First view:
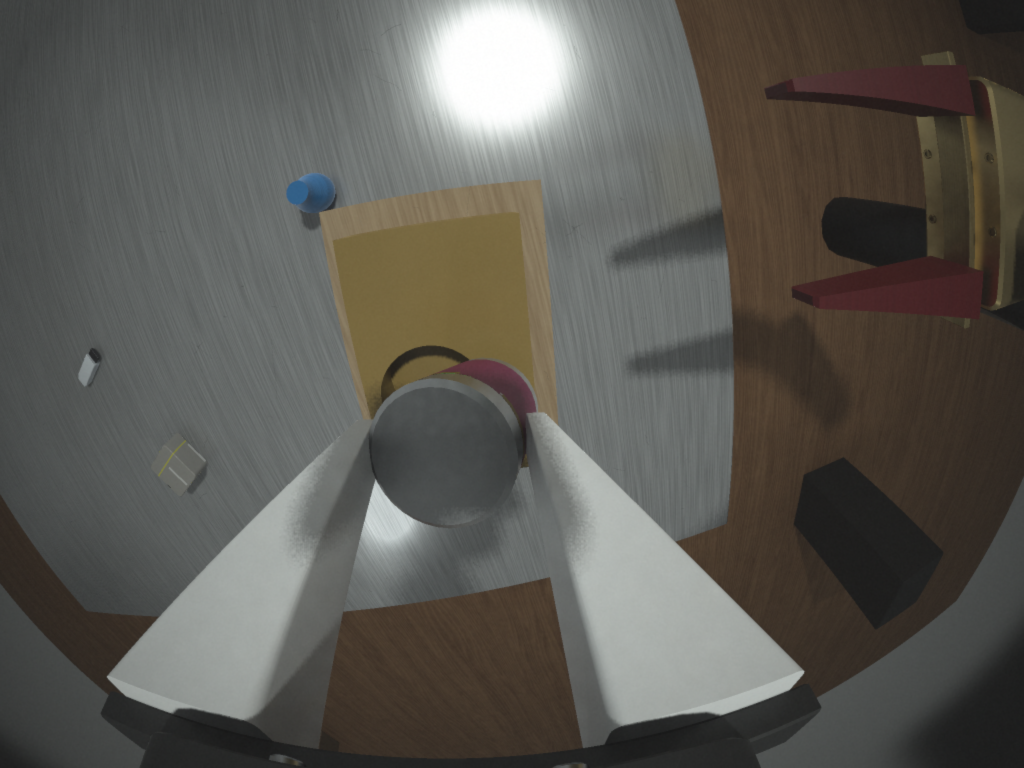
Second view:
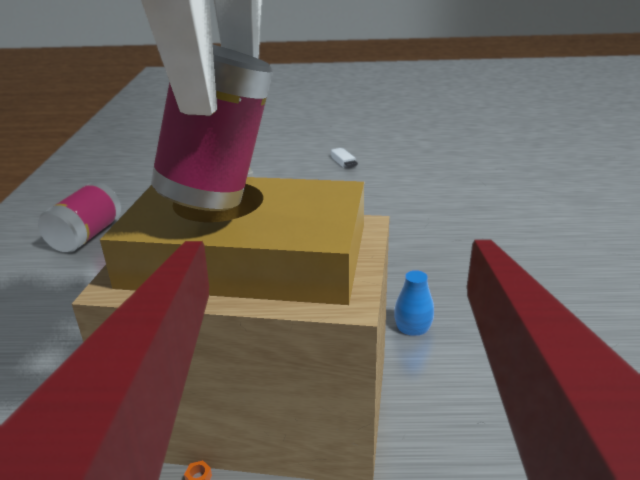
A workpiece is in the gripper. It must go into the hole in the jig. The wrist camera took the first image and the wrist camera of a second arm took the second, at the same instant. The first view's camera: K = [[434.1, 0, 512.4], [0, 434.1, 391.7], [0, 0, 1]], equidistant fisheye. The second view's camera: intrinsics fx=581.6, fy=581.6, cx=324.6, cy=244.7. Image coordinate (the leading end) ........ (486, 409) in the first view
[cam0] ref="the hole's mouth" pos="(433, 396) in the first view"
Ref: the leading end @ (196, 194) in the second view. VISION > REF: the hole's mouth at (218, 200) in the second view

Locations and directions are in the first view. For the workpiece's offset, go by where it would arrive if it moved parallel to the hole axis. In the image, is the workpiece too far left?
No
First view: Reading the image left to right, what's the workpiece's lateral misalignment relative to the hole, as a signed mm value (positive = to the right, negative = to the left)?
+24 mm
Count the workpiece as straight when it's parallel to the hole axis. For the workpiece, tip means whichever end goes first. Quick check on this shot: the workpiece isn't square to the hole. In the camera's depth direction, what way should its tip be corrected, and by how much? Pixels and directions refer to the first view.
Toward the camera, 14°
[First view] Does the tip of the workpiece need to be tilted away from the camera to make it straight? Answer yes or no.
no
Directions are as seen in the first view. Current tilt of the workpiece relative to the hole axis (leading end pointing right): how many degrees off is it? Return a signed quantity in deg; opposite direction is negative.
14
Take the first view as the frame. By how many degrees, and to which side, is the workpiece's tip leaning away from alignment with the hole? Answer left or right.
14 degrees, right
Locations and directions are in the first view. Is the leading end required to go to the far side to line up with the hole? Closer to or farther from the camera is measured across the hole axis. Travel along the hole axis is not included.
yes
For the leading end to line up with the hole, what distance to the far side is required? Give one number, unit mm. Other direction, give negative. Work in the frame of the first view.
3
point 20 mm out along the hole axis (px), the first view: (429, 416)
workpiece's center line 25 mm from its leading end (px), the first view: (473, 422)
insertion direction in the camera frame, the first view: [-0.09, -0.41, 0.91]
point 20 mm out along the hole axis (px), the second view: (213, 166)
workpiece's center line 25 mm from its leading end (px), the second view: (206, 145)
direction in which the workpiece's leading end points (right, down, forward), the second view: [-0.28, 0.89, 0.36]
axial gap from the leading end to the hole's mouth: 15 mm
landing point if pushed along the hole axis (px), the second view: (200, 221)
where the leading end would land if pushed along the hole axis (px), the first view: (485, 393)
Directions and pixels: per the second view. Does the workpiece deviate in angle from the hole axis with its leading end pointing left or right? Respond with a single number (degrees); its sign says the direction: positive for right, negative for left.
-19
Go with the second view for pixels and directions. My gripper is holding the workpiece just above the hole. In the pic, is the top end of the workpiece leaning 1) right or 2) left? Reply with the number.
1
